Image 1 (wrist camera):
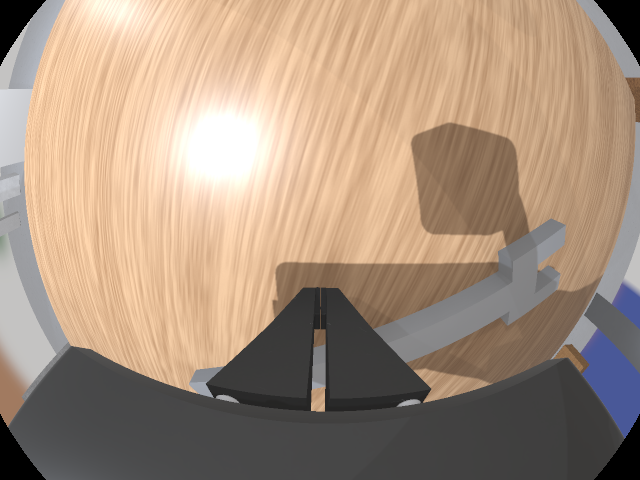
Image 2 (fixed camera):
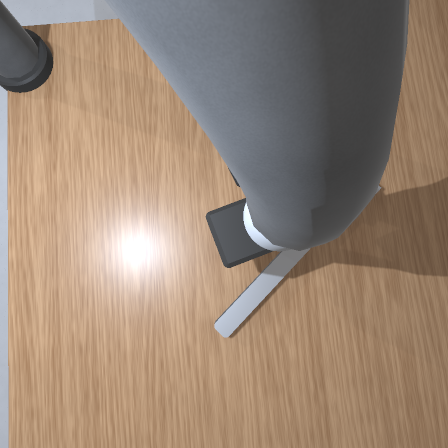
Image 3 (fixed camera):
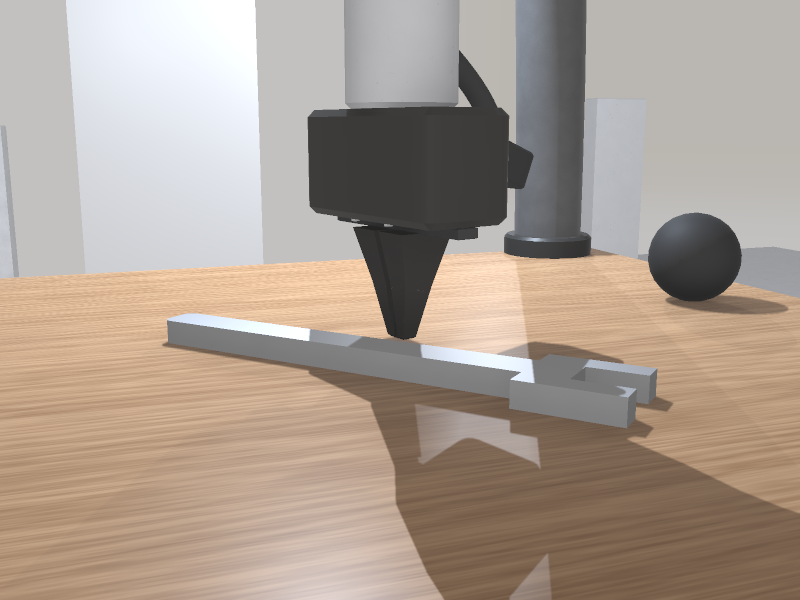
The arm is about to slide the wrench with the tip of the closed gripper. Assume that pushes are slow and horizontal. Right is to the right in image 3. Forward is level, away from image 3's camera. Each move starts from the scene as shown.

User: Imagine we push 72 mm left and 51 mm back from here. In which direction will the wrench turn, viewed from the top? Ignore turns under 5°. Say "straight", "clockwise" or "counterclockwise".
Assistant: counterclockwise

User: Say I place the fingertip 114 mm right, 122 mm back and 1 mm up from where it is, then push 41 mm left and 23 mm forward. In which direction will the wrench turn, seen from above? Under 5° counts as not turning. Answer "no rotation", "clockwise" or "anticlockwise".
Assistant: no rotation

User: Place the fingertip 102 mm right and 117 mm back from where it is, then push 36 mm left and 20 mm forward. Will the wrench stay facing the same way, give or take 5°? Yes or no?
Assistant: Yes

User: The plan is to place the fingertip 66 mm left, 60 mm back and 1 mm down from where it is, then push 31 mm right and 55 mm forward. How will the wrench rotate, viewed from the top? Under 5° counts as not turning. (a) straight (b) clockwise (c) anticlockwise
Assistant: b

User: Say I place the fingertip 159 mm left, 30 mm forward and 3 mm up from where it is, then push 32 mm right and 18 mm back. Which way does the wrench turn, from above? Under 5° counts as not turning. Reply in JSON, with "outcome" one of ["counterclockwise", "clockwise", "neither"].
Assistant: {"outcome": "neither"}
